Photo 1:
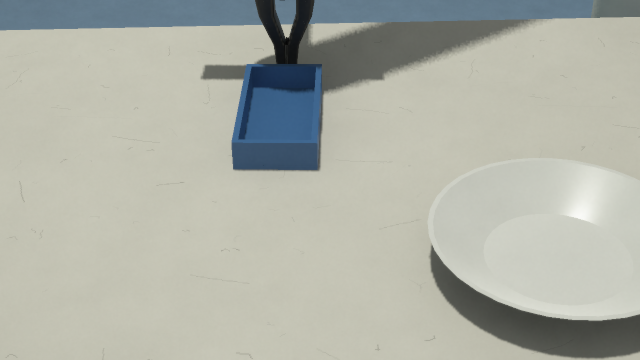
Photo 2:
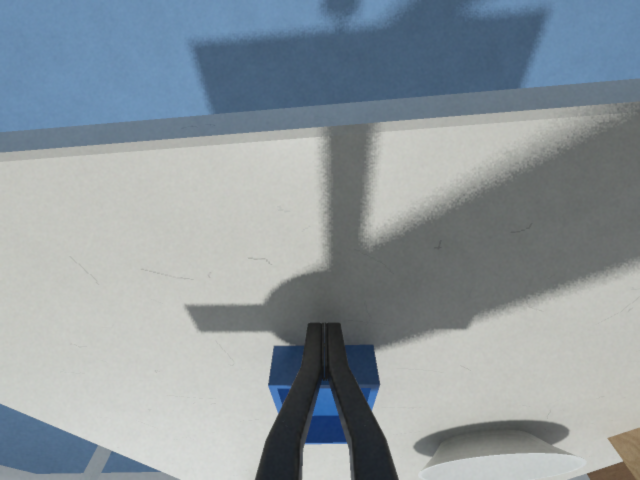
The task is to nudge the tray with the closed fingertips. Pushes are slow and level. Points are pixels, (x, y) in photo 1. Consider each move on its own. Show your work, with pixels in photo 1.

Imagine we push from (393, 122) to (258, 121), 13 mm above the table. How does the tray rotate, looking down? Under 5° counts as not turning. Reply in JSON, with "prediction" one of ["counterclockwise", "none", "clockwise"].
Center of mass: (280, 117)
Looking along the push, its line passes 16 mm left of the center of mass.
Pushing on the left turns it clockwise.
Answer: {"prediction": "clockwise"}

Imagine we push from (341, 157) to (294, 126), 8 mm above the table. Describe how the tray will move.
Center of mass: (280, 117)
The line of the push goes through the center of mass.
The fingertip meets that side 50° from head-on, so it slides along it, and the force ends up left of the center of mass.
That turns it clockwise.
Answer: It slides, and turns clockwise by about 15° (seen from above).
